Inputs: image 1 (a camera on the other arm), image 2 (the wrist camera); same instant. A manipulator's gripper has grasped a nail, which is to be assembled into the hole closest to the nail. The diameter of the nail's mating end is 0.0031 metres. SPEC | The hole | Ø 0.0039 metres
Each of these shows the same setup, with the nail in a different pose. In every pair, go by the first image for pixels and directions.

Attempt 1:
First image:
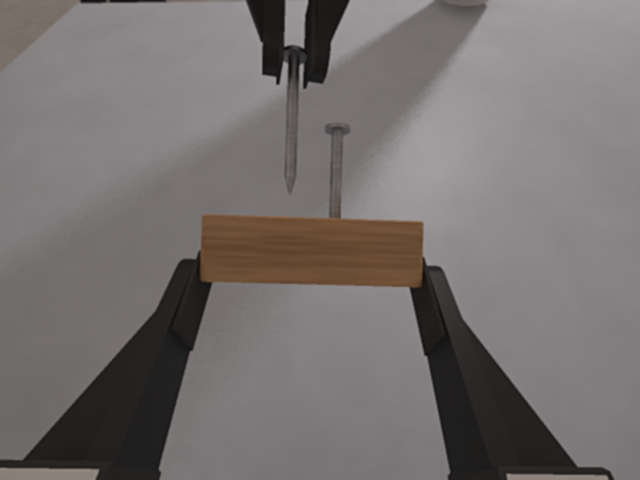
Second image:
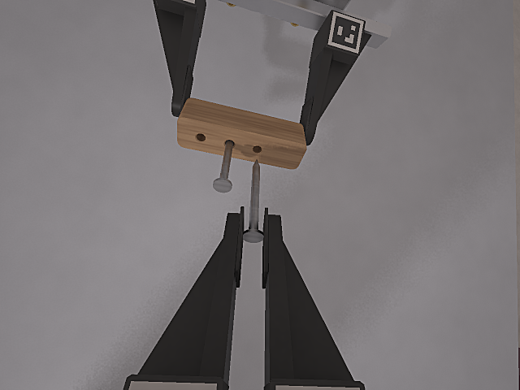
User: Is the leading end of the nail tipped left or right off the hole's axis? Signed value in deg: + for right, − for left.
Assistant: 0
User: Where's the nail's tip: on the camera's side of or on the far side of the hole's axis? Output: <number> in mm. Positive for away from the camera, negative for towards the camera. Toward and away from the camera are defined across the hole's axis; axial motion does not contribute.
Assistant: 0.0
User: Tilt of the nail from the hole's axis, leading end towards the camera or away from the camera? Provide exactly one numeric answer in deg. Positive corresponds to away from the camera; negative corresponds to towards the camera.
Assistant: 0
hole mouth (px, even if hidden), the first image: [289, 218]

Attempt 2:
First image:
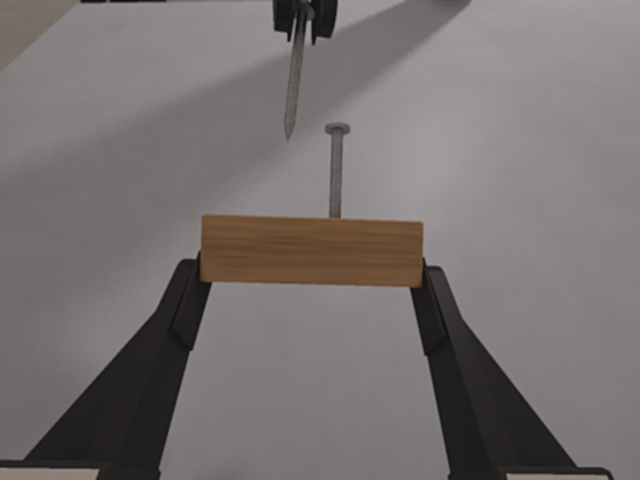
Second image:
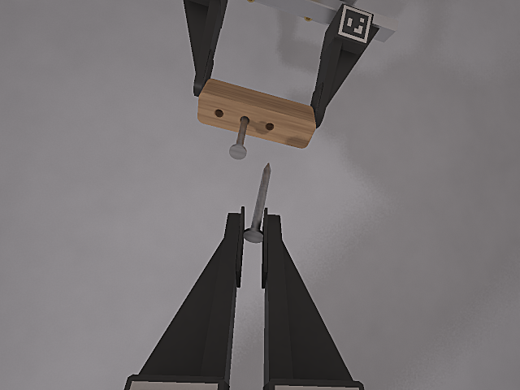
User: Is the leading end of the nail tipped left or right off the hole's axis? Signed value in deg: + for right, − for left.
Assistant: -5
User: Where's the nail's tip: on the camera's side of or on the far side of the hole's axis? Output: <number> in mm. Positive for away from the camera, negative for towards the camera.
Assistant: 3.8
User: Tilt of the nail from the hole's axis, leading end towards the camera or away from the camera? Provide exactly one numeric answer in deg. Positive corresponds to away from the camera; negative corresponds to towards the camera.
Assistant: 0
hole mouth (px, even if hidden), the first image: [289, 218]

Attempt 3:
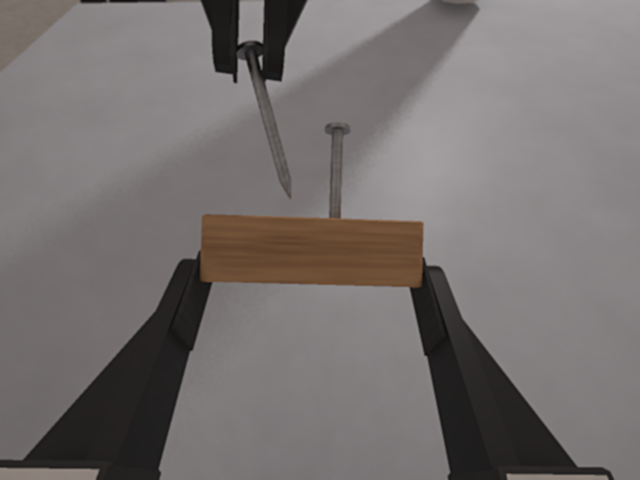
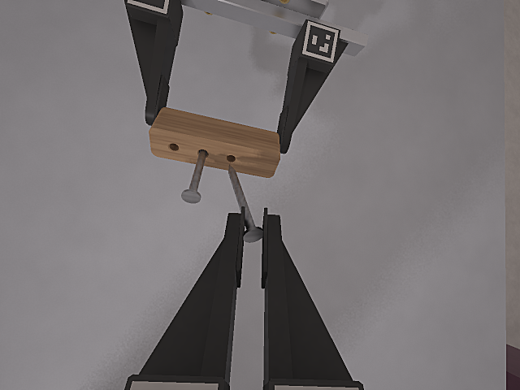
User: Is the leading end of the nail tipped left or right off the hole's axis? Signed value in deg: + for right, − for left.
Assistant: 17
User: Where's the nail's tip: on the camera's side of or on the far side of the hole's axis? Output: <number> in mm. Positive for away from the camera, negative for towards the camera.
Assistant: -1.3
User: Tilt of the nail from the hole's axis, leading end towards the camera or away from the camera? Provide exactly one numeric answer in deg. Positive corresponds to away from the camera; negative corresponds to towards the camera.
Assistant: 6
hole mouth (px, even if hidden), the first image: [289, 218]
